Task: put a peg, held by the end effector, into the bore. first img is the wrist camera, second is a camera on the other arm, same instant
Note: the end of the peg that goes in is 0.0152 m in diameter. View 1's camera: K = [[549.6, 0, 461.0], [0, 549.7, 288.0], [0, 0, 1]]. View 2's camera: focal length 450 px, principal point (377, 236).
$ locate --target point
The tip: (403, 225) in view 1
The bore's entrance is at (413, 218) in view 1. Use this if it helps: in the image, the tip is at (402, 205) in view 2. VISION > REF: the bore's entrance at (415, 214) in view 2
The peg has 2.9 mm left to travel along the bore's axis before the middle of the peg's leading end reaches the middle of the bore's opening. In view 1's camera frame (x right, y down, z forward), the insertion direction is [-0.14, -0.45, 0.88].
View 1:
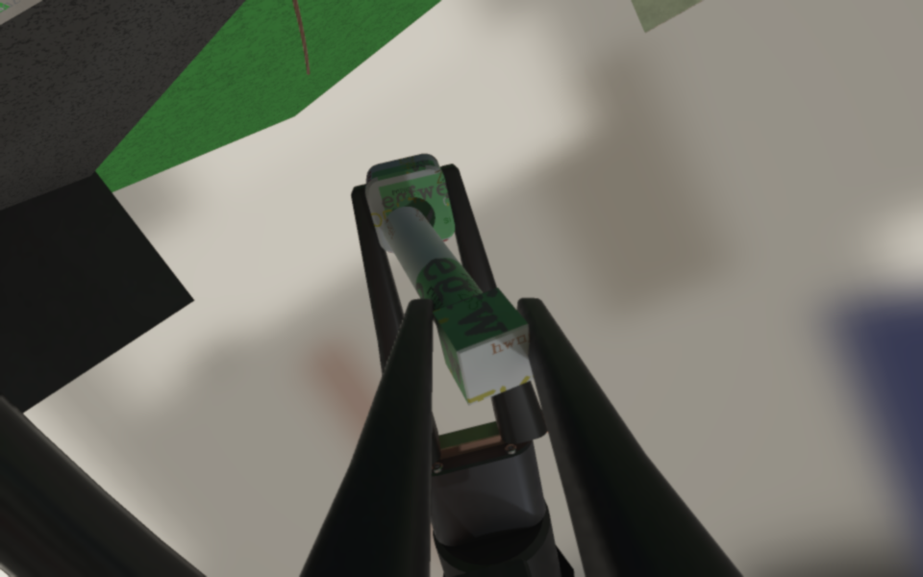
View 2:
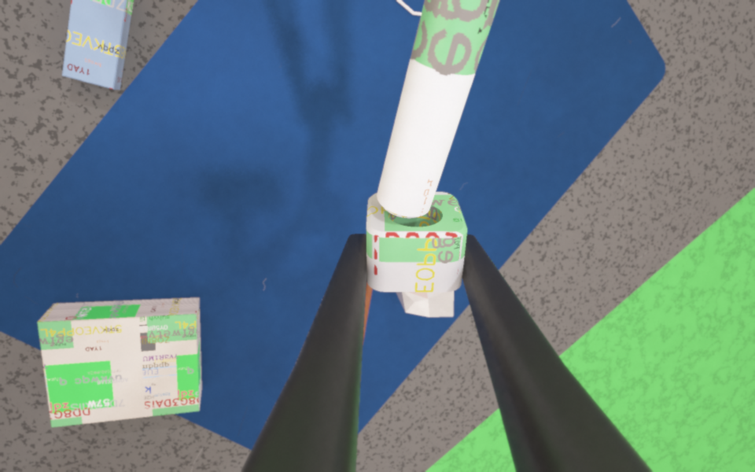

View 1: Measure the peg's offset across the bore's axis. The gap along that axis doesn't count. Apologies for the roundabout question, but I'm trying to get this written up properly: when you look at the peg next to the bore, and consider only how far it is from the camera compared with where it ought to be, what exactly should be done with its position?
Move it closer to the camera
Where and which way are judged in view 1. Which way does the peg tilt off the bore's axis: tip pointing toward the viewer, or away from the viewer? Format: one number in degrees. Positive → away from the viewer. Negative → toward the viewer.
-6
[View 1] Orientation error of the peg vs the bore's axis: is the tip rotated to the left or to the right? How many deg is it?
left, 13 deg
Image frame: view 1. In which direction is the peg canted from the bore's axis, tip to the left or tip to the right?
left
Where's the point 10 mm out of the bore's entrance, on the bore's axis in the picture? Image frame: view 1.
(414, 228)
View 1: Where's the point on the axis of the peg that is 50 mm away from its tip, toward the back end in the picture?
(453, 299)
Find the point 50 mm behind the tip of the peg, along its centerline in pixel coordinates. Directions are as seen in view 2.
(457, 14)
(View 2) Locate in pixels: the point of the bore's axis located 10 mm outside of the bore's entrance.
(416, 181)
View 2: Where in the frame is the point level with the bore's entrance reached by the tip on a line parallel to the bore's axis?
(401, 214)
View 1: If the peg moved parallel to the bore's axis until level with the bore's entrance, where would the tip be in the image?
(402, 222)
